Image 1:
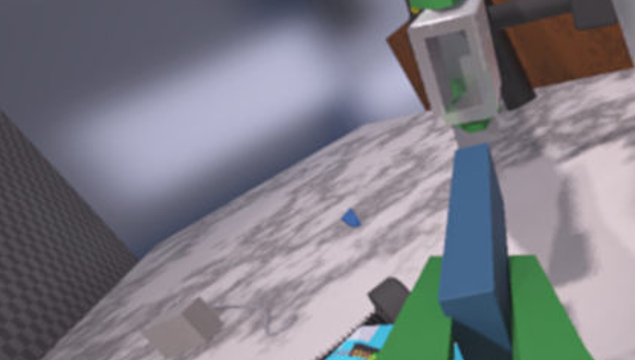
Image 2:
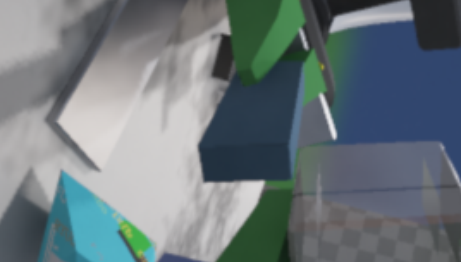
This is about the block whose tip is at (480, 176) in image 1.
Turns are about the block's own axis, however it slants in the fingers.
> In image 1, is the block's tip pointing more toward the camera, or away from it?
away

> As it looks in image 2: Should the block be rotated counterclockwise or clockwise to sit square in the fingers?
counterclockwise

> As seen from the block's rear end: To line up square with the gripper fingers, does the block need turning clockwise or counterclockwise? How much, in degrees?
clockwise, 14.1°
